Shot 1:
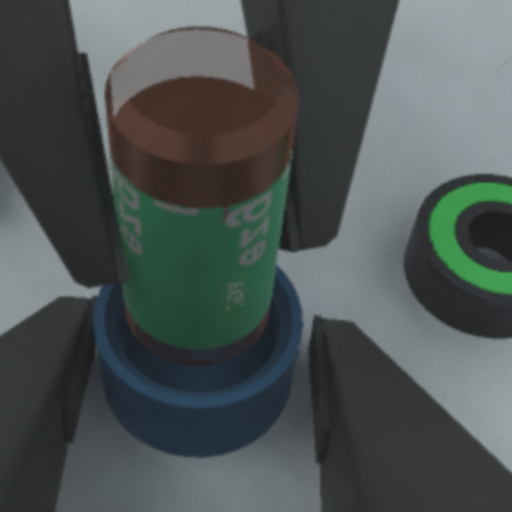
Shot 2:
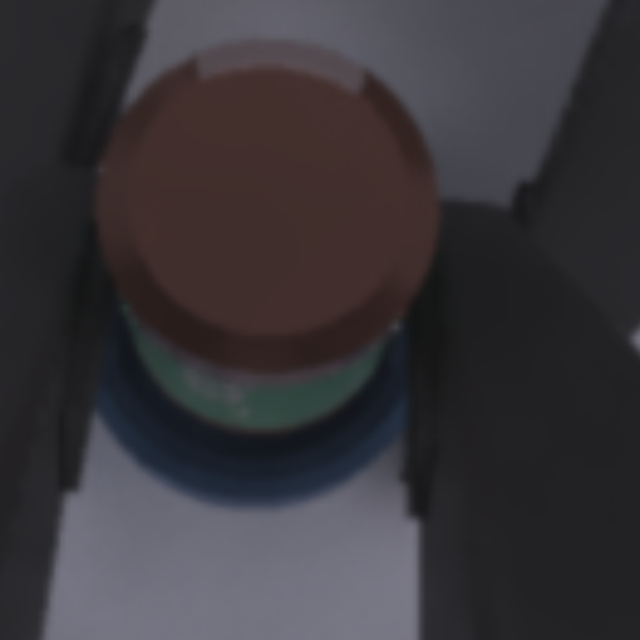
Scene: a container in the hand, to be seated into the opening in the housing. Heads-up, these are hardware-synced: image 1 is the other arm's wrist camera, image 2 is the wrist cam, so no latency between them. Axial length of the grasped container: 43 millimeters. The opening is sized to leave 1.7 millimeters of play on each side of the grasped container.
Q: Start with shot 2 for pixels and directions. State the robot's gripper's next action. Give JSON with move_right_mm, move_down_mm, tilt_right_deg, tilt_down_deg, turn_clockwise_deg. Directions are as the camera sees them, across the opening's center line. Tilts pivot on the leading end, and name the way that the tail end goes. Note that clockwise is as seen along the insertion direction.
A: {"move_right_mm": -0.3, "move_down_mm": 0.0, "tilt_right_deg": 0, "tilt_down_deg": 0, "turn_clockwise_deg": 0}
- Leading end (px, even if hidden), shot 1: (197, 312)
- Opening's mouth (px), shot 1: (199, 315)
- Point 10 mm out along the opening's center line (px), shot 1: (200, 273)
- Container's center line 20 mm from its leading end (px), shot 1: (199, 221)
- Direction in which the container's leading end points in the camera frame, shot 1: [-0.05, 0.53, 0.85]
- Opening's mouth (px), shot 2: (256, 309)
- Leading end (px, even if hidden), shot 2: (260, 307)
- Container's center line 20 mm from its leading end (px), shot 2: (264, 264)
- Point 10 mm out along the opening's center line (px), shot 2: (258, 289)
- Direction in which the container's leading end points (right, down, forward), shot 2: [-0.05, 0.16, 0.99]
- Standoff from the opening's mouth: 1 mm
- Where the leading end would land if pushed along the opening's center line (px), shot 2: (260, 309)
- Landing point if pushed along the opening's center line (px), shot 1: (197, 316)
